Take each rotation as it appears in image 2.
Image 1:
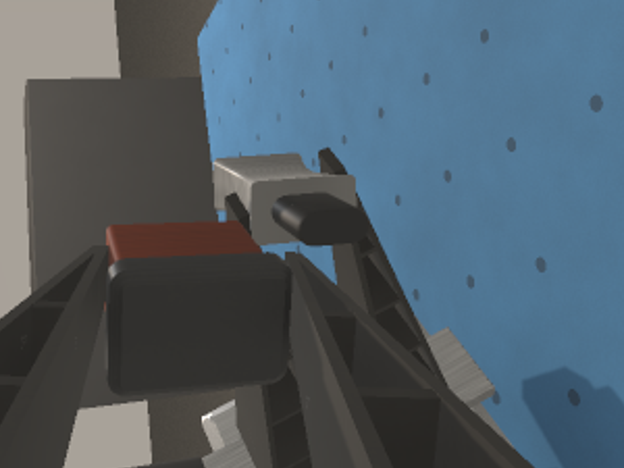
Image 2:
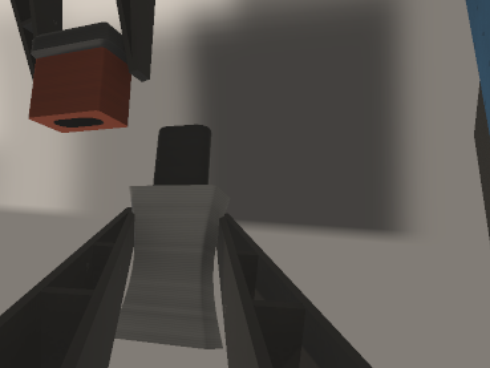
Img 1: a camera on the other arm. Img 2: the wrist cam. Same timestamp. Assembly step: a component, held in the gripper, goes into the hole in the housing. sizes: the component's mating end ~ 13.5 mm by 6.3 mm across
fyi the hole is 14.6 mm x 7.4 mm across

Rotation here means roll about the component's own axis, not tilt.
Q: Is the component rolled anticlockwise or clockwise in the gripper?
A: anticlockwise
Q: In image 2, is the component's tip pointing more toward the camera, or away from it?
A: away
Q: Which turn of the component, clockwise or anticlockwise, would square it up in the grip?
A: clockwise
